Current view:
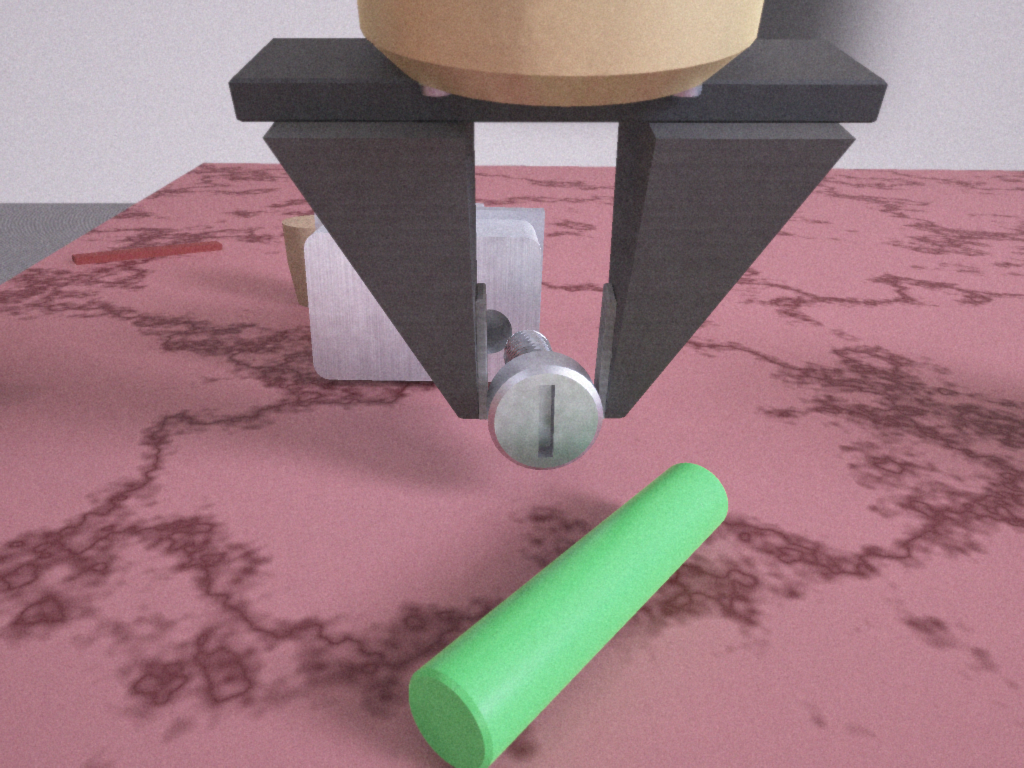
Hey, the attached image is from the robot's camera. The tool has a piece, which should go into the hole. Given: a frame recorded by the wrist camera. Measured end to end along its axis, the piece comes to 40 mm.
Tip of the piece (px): (526, 351)
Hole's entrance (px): (488, 331)
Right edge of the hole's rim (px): (512, 329)
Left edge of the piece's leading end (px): (503, 353)
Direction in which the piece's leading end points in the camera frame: [-0.08, -0.38, 0.92]
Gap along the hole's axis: 23.9 mm
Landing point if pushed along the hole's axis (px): (522, 321)
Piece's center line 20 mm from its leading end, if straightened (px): (531, 383)

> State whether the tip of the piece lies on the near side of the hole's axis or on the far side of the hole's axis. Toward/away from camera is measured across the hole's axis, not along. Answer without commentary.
Near side

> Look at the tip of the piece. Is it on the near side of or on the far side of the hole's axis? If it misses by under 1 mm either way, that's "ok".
Near side

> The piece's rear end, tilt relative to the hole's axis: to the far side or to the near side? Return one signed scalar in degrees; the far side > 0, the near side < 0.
0

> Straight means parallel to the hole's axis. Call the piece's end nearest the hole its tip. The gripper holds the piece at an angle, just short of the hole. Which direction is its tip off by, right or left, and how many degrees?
Left, 2 degrees

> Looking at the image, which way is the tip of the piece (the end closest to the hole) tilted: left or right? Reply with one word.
left

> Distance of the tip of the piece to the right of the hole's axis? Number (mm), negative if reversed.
9.5
